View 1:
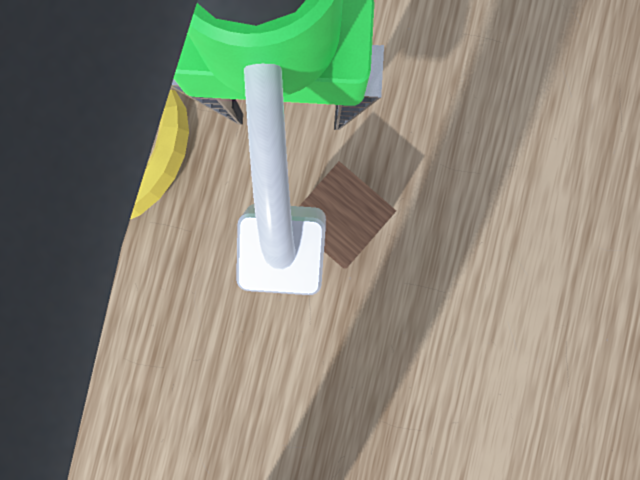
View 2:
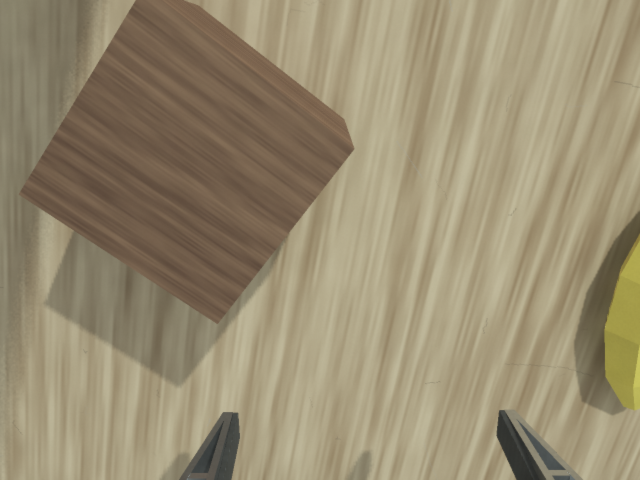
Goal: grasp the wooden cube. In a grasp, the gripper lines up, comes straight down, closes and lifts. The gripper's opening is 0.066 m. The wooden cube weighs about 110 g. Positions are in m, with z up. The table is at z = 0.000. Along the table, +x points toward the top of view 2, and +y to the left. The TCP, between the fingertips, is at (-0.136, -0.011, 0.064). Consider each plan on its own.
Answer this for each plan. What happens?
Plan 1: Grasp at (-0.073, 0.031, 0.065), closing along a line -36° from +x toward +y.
The fingers miss it, and close on air.
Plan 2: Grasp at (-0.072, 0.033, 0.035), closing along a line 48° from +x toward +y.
It's held firmly, and lifts cleanly.
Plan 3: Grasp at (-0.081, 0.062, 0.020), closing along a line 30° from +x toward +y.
It slips out as the fingers close.
